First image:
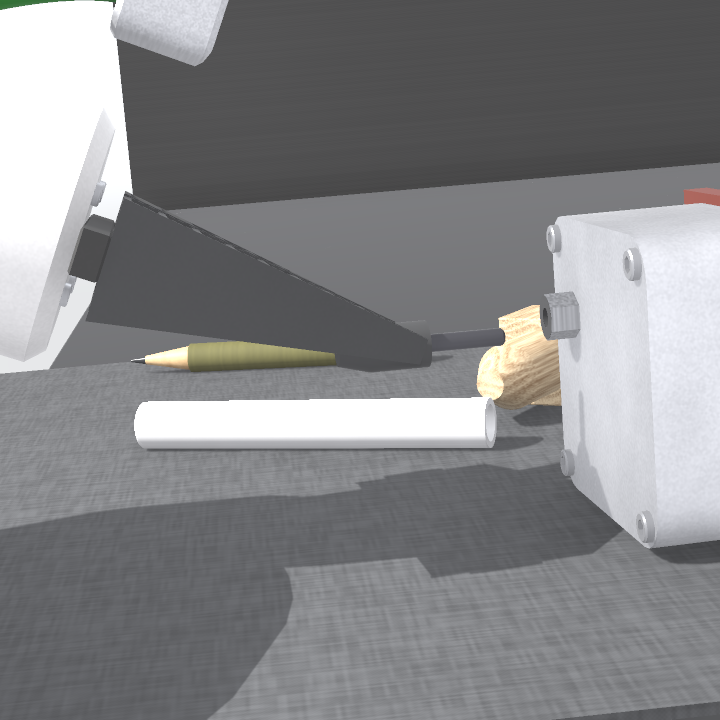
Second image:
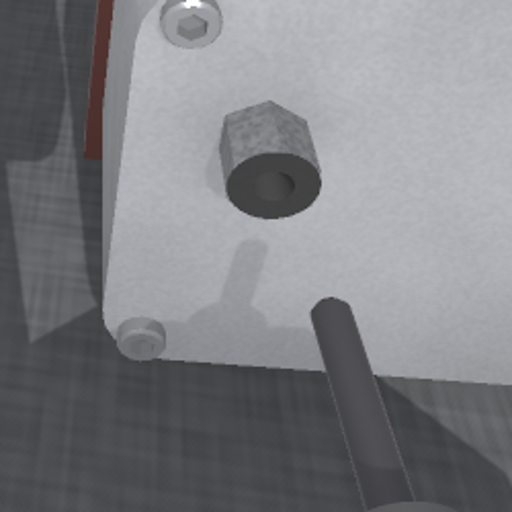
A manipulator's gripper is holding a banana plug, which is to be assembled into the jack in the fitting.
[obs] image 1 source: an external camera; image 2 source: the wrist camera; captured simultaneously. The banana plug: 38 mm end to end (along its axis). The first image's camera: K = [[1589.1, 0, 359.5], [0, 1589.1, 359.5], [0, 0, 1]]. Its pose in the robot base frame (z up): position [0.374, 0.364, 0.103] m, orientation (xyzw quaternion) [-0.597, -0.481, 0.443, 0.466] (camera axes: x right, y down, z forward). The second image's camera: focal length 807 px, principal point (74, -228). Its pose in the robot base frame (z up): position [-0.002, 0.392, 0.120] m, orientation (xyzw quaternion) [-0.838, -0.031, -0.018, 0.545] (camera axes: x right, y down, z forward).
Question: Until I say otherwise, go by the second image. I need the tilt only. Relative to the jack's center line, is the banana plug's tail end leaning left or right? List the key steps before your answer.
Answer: Tip at (328, 306)
10 mm back along its center line: (364, 423)
If it were straight, that would be at (358, 424)
The difference has a component of 6.2 px right
At about 11.87 px/mm, that's 6.2 / 11.87 = 0.5 mm
Its tail end leans asin(0.5 / 10) = 3° that way, so its tip points left
Answer: right

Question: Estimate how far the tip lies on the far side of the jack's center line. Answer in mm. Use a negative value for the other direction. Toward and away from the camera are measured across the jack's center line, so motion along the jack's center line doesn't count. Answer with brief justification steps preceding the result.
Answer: The second image: tip at (328, 306), jack at (273, 186)
The first image: tip at (503, 336), jack at (545, 317)
Let g be the gap along the axis, d the offset away from the second image's camera, and s the offset to the right in the second image
s ≈ 2.6 mm
In the second image it looks 10.9 mm out along the axis: 0.78 g + 0.62 d - 0.01 s = 10.9
In the first image it looks 3.3 mm across the axis (down is positive): 0.99 d - 0.17 s = 3.3
Solving: g = 11.0 mm, d = 3.8 mm
Answer: 3.8
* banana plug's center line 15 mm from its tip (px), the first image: (439, 342)
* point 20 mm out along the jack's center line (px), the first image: (460, 326)
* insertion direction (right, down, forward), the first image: [0.99, -0.10, 0.13]
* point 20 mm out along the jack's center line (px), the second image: (319, 389)
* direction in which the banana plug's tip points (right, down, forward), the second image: [-0.02, -0.39, 0.92]
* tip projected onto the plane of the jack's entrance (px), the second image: (303, 206)
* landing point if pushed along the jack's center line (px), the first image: (550, 331)
